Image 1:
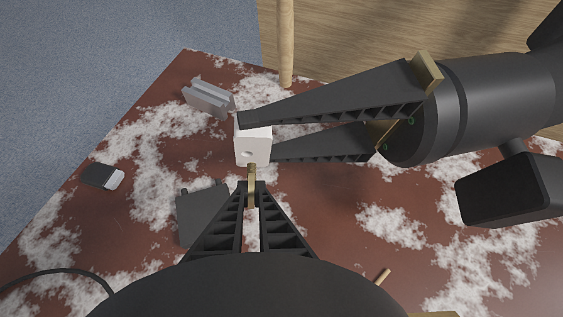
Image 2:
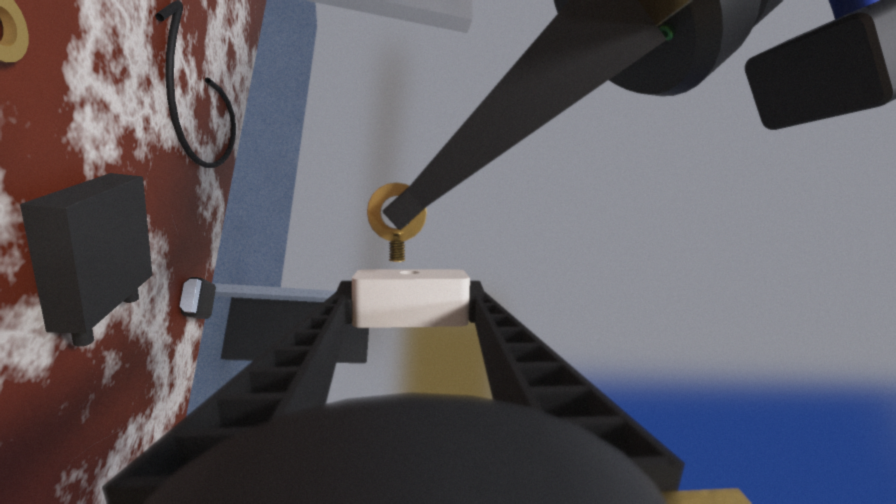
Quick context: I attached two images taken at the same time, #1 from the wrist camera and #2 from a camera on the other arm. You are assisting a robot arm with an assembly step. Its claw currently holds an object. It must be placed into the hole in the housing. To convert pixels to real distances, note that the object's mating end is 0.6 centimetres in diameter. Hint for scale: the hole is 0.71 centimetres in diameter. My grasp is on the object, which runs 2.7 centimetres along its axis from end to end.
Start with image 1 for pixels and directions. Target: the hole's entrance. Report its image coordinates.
(247, 154)
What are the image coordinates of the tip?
(251, 164)
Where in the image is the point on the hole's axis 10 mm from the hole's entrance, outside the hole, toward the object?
(246, 169)
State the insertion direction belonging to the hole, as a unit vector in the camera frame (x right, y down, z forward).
[-0.04, -0.90, 0.43]
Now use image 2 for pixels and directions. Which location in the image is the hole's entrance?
(409, 272)
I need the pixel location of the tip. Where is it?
(397, 260)
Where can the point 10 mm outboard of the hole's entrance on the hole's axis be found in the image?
(409, 244)
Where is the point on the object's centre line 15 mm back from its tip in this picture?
(397, 217)
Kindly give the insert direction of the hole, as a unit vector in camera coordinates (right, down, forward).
[-0.01, 0.99, 0.11]
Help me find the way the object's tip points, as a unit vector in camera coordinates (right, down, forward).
[-0.01, 0.99, 0.10]
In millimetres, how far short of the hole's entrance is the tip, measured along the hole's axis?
5 mm
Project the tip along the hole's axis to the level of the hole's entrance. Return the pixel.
(397, 273)
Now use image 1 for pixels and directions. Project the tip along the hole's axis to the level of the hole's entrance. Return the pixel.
(251, 157)
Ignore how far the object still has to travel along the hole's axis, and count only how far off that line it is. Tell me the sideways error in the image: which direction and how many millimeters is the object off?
Right, 3 mm
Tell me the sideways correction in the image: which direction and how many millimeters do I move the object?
Left, 3 mm
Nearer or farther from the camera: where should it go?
nearer
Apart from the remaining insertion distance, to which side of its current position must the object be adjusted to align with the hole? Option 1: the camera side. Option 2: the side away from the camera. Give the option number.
1
